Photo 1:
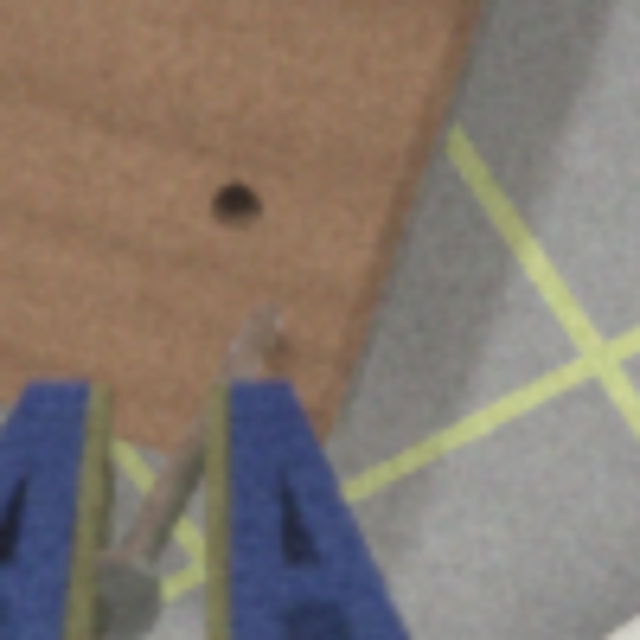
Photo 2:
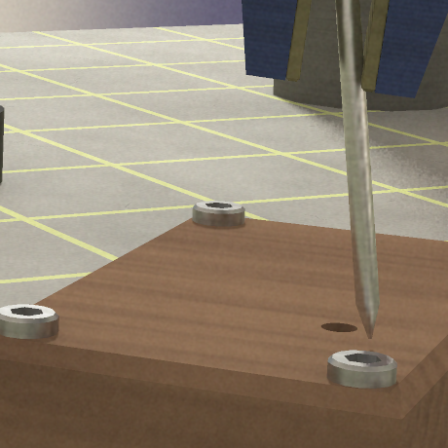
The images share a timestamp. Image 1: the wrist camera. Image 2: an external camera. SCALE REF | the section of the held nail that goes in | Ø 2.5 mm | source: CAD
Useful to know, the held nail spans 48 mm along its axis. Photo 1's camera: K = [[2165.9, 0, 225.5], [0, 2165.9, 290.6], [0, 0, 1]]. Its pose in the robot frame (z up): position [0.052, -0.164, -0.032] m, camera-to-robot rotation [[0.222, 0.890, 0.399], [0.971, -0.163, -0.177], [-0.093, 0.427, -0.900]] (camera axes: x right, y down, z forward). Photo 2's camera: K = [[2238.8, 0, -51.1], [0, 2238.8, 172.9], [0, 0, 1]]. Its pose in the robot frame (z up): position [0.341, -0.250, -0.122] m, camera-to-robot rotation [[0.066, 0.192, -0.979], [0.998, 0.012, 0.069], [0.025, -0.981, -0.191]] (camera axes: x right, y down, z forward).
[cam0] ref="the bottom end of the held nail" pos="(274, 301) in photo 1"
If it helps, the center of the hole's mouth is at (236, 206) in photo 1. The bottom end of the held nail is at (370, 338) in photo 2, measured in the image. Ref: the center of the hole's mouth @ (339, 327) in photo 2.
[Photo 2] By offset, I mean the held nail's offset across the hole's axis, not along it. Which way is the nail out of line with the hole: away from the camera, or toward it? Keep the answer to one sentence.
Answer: It is out of line toward the camera.
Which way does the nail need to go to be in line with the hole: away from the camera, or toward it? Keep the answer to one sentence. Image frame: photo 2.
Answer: It needs to go away from the camera.
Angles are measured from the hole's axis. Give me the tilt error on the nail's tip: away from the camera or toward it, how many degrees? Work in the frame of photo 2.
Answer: Toward the camera, 3.8°
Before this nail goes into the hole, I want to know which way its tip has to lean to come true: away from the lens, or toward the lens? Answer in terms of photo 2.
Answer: Away from the lens
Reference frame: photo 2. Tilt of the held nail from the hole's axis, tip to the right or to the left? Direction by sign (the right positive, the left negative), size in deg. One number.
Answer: +7.1
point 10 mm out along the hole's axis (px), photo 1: (224, 261)
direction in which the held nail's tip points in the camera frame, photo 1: [0.21, -0.35, 0.91]
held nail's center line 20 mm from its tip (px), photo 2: (357, 147)
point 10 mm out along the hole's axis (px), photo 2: (344, 236)
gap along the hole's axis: 1 mm
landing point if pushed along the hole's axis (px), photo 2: (369, 347)
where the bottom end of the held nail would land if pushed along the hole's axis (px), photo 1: (275, 296)
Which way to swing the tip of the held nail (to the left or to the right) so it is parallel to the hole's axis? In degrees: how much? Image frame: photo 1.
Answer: 7.6° left
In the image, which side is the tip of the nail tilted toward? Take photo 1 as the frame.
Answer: Right
